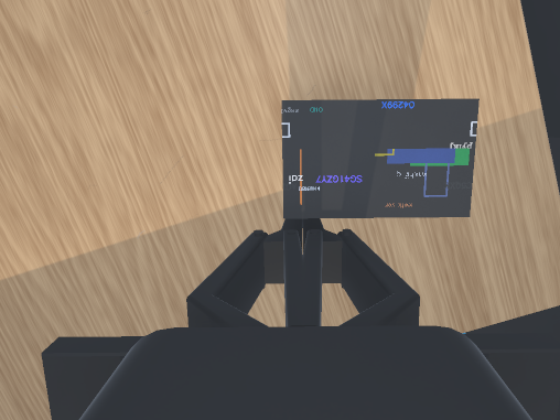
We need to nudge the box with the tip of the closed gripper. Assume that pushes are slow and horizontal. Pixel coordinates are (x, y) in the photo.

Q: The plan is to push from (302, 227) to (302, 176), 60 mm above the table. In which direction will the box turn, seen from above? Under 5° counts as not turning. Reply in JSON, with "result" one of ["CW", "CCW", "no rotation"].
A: {"result": "CW"}
